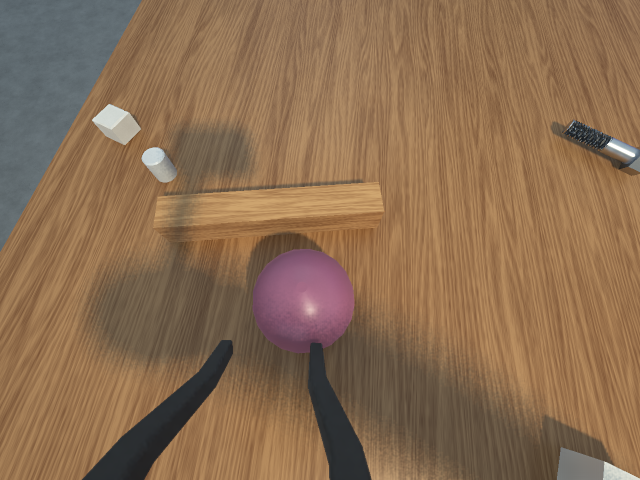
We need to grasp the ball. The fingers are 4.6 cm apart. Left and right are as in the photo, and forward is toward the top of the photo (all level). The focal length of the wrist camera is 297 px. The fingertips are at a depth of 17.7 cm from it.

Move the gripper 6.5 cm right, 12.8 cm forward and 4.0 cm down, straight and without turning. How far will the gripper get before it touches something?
About 0.6 cm
